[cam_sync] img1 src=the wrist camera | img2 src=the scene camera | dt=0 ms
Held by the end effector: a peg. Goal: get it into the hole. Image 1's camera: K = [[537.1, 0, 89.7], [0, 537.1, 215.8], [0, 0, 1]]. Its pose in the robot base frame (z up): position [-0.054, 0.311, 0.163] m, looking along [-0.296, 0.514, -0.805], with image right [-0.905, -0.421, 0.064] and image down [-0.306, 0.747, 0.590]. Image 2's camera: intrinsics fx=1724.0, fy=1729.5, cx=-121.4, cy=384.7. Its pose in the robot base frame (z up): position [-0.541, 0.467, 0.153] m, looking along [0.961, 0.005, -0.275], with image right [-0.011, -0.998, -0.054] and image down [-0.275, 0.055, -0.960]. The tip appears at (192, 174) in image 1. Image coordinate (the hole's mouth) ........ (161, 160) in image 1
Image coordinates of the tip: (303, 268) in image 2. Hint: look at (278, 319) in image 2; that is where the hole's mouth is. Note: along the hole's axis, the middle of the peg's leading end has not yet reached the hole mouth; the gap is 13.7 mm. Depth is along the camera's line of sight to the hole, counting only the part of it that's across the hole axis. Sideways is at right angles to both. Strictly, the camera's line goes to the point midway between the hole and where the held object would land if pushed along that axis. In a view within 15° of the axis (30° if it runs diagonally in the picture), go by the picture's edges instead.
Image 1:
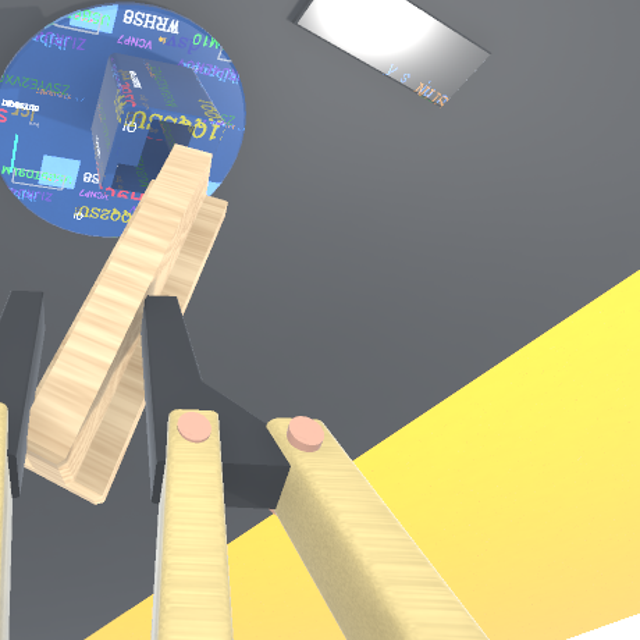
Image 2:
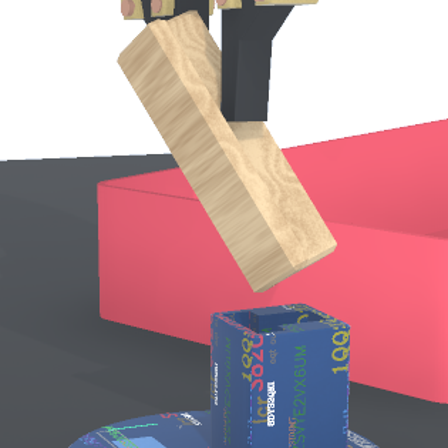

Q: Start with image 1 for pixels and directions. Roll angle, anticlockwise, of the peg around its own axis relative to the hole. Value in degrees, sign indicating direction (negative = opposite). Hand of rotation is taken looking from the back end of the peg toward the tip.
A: 14
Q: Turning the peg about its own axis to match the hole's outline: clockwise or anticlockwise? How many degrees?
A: Clockwise, 14°
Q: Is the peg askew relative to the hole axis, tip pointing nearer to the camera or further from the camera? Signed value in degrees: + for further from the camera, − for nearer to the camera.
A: -4
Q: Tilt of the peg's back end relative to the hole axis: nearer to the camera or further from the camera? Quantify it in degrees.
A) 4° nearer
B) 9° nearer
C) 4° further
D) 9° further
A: C
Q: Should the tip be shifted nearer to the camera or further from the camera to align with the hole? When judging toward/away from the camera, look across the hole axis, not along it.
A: Further
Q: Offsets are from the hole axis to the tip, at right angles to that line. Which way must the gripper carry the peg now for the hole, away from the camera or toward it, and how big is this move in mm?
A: Away from the camera, 1.6 mm.
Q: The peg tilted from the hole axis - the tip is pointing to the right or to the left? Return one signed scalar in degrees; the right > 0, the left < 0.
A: 34
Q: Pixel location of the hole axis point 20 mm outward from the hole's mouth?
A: (175, 203)
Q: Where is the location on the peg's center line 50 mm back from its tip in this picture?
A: (103, 353)
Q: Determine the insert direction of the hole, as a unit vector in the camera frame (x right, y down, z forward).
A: [-0.06, -0.59, 0.80]
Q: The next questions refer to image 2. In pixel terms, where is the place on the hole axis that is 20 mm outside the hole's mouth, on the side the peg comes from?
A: (279, 243)
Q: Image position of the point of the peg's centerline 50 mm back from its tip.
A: (203, 101)
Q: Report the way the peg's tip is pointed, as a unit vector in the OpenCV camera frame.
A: [0.49, 0.86, -0.10]
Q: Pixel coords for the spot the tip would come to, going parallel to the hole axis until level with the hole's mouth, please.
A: (302, 320)
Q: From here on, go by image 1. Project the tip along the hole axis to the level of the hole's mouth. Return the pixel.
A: (180, 147)
